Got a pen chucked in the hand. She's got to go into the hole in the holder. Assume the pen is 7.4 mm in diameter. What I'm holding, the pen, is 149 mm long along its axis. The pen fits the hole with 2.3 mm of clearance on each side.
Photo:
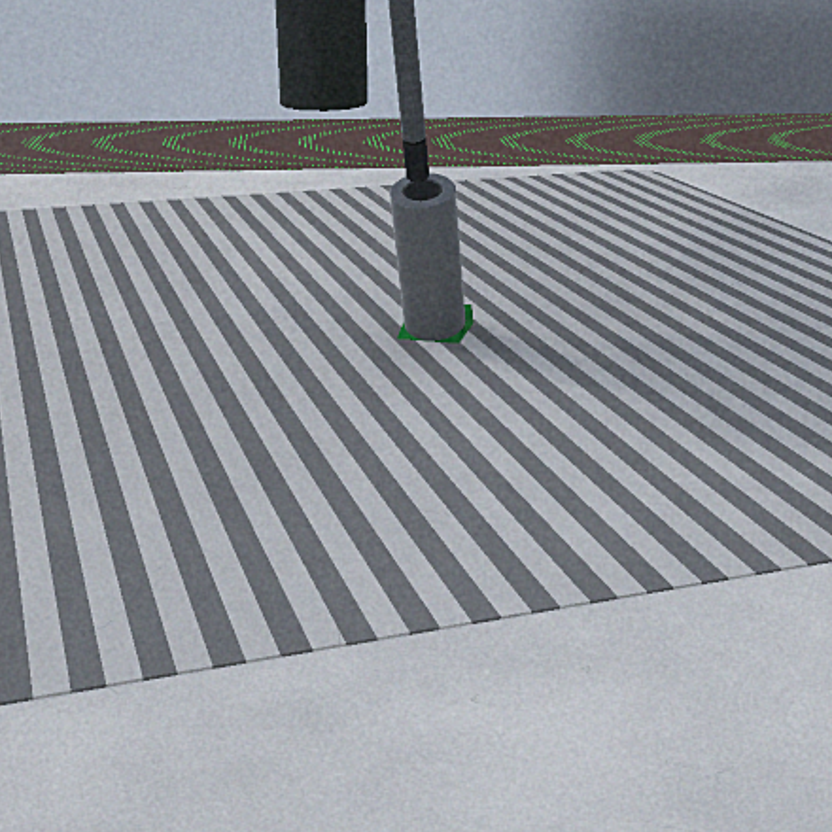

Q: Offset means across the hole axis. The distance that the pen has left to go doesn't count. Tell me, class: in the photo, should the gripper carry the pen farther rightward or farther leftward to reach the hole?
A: It should carry it farther rightward.
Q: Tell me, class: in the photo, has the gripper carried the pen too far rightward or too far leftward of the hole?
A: It has carried it too far leftward.
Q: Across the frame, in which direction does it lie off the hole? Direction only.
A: left
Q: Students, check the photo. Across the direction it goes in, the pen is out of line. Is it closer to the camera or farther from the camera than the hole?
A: Farther
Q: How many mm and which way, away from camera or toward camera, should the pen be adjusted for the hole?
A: 1.8 mm toward the camera.
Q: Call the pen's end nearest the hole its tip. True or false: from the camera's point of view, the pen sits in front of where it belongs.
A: False
